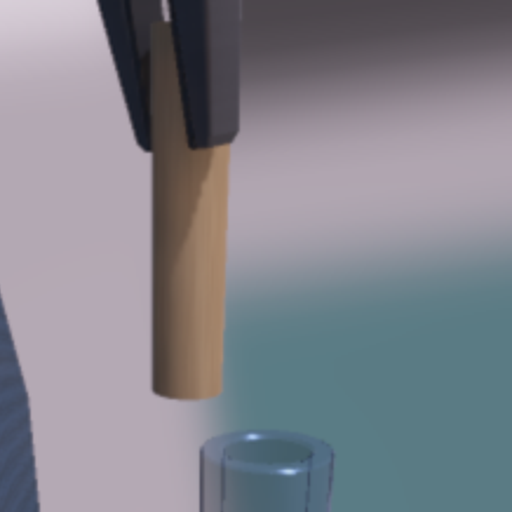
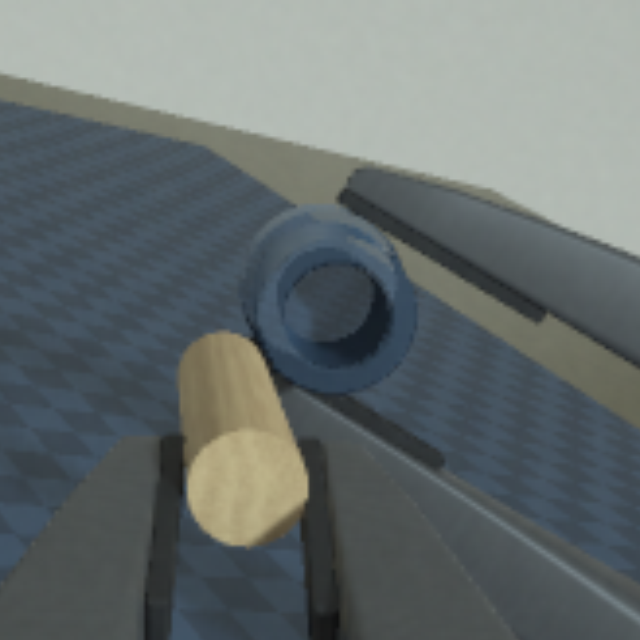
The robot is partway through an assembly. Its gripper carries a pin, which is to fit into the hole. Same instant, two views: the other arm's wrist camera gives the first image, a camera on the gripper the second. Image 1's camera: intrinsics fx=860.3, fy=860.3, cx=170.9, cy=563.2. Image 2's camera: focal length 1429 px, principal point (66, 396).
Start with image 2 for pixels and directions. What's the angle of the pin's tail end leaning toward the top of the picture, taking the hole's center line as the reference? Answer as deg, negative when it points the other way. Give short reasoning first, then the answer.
Tip at (221, 376)
50 mm back along its center line: (245, 481)
If it were straight, that would be at (228, 480)
The difference has a component of 0.6 px toward the bottom of the picture
At about 9.77 px/mm, that's 0.6 / 9.77 = 0.1 mm
Its tail end leans asin(0.1 / 50) = 0° that way
Answer: 0

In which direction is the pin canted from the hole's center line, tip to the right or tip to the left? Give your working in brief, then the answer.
Tip at (221, 376)
50 mm back along its center line: (245, 481)
If it were straight, that would be at (228, 480)
The difference has a component of 17.3 px to the right
At about 10.16 px/mm, that's 17.3 / 10.16 = 1.7 mm
Its tail end leans asin(1.7 / 50) = 2° that way, so its tip points to the left
Answer: left

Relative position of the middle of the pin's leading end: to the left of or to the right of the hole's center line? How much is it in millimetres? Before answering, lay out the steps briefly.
Tip at (221, 376), hole at (337, 317)
Gap along the axis ≈ 6.7 mm
Pushed straight in, it lands at (221, 365)
Its miss has a component of 114.3 px to the left
Scale that way ≈ 7.38 px/mm
Offset = 114.3 / 7.38 = 15.5 mm
Answer: left, 15.5 mm

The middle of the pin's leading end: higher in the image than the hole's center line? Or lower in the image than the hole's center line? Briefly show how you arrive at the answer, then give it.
Tip at (221, 376), hole at (337, 317)
Gap along the axis ≈ 6.7 mm
Pushed straight in, it lands at (221, 365)
Its miss has a component of 50.3 px toward the bottom of the picture
Scale that way ≈ 7.24 px/mm
Offset = 50.3 / 7.24 = 6.9 mm
Answer: lower
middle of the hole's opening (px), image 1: (267, 448)
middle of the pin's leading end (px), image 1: (186, 390)
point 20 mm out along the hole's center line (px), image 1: (272, 321)
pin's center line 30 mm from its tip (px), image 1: (189, 197)
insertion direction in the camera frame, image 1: [0.01, 0.90, 0.43]
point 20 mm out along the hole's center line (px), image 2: (352, 345)
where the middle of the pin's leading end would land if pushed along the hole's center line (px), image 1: (186, 428)

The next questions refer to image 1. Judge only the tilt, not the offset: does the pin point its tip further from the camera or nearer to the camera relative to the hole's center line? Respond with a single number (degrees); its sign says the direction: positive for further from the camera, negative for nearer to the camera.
2
